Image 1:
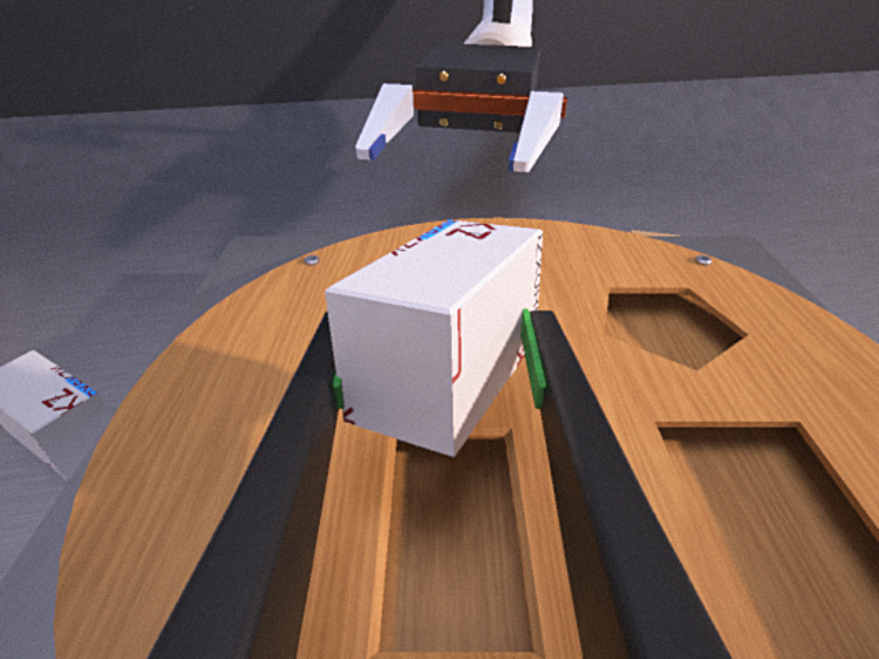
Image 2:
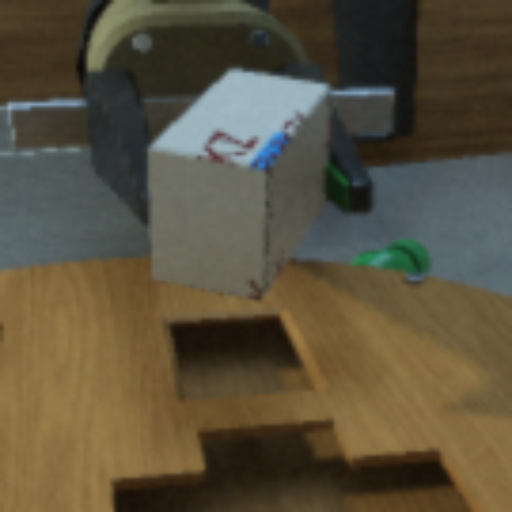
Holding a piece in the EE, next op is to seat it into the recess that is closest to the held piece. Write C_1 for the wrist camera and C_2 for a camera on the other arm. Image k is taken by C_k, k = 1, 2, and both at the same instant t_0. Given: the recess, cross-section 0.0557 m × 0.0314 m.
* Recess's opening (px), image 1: x=452, y=522
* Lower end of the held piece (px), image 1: x=451, y=378
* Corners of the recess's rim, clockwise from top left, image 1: x=396, y=432, x=505, y=432, x=534, y=649, x=377, y=649
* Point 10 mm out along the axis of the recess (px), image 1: x=453, y=498
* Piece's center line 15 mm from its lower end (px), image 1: x=450, y=319
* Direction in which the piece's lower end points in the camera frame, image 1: [0.03, 0.89, 0.45]
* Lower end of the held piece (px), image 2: x=243, y=242
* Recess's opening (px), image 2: x=237, y=349
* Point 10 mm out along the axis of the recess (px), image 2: x=236, y=311
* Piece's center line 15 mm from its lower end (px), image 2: x=244, y=180
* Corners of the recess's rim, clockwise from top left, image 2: x=167, y=317, x=280, y=309, x=318, y=386, x=186, y=397
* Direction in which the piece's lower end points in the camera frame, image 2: [-0.06, 0.76, 0.65]
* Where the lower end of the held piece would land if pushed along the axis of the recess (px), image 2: x=248, y=373
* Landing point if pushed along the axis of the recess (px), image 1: x=449, y=465
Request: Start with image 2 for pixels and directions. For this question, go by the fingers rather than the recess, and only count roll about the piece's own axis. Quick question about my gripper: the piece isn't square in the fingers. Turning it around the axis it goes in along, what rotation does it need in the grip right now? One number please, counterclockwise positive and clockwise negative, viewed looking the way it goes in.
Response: 27°
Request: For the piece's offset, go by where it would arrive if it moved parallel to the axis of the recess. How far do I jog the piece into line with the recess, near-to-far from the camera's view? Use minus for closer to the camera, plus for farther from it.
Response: +17 mm
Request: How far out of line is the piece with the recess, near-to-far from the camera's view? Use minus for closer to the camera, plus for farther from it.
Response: -17 mm
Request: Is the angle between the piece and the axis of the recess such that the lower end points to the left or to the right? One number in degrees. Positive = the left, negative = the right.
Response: 3
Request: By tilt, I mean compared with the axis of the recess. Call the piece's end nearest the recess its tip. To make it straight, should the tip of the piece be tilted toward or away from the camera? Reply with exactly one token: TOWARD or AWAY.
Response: TOWARD
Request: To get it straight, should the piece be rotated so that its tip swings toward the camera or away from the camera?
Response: Toward the camera
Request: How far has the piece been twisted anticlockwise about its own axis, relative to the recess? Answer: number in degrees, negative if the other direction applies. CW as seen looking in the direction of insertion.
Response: -27
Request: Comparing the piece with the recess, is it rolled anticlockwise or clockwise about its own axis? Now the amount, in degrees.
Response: 27° clockwise
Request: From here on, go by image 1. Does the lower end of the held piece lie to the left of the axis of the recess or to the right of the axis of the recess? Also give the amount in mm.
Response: 1 mm left
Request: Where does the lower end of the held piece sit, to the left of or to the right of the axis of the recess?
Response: Left
